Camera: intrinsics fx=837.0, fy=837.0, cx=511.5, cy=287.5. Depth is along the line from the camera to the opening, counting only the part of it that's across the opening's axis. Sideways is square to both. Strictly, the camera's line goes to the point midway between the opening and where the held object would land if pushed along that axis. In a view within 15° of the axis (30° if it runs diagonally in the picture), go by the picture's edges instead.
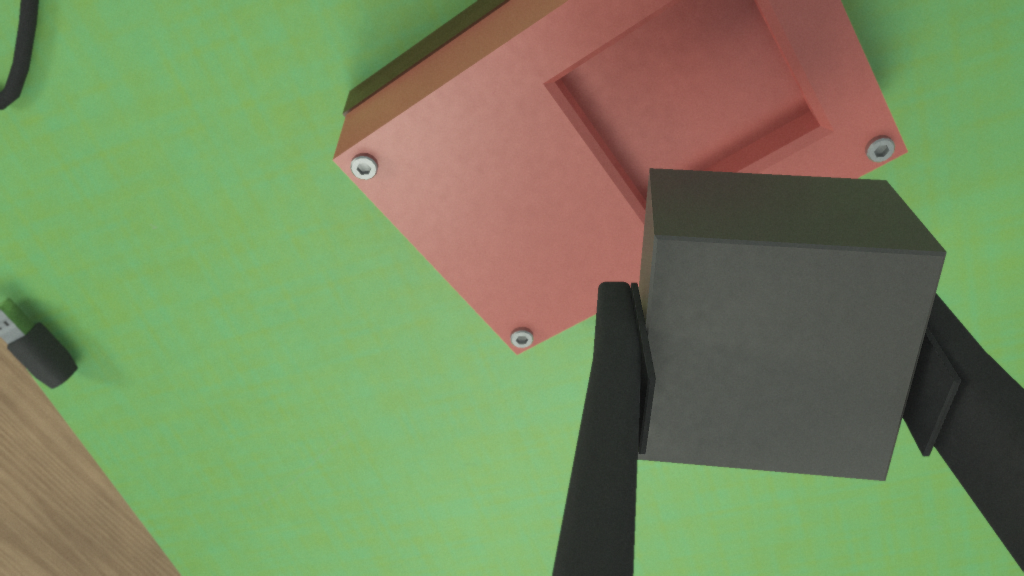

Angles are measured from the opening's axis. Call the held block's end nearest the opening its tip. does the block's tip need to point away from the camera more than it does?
no

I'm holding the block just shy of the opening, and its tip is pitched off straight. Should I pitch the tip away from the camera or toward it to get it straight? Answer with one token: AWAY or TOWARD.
TOWARD

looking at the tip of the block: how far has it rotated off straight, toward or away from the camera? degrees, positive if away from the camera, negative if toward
+14°

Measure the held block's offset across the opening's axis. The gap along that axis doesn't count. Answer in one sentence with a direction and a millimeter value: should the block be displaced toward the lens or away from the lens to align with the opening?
It should be displaced 13.0 mm toward the lens.

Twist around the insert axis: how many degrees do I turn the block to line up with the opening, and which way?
35°, counterclockwise

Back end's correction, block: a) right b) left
a

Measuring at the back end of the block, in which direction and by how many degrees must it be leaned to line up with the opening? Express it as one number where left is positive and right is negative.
-2°

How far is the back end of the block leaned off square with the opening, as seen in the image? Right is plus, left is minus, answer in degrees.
-2°
